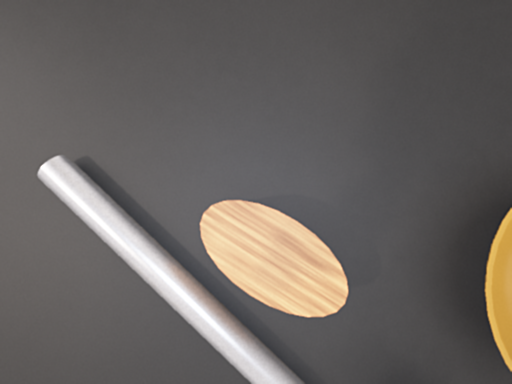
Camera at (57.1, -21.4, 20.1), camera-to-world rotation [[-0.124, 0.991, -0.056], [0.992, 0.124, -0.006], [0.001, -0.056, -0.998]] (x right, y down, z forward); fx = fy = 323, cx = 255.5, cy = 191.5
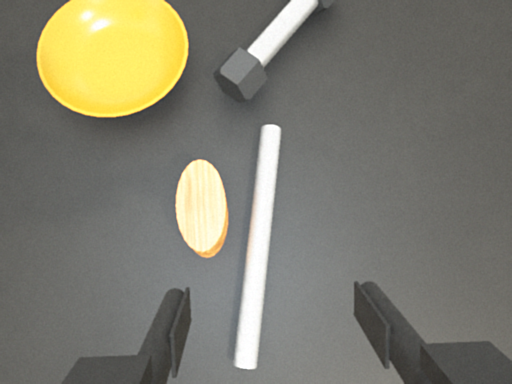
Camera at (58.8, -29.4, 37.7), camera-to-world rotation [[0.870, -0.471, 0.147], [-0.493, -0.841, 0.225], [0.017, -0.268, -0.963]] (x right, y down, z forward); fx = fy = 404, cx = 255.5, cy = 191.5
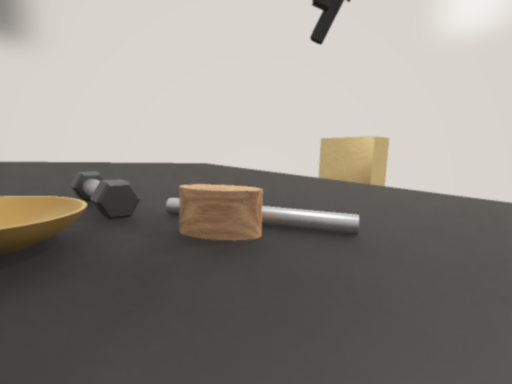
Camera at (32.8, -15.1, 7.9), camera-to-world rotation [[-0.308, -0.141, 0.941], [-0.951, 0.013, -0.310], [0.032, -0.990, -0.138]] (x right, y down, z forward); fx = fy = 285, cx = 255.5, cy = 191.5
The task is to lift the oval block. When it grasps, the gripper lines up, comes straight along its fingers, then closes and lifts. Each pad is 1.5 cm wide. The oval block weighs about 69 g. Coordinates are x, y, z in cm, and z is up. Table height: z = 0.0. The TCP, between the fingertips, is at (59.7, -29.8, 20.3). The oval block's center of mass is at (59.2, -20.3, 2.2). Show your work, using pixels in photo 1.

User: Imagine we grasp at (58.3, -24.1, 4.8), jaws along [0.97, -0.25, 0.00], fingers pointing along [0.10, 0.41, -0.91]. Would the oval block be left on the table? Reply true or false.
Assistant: Open fingertips: (168, 297) and (222, 161)
Their height above the table: 4.8 cm
Way in: clear.
Between the pads: nothing. They close 0.4 cm short of it.
Answer: true
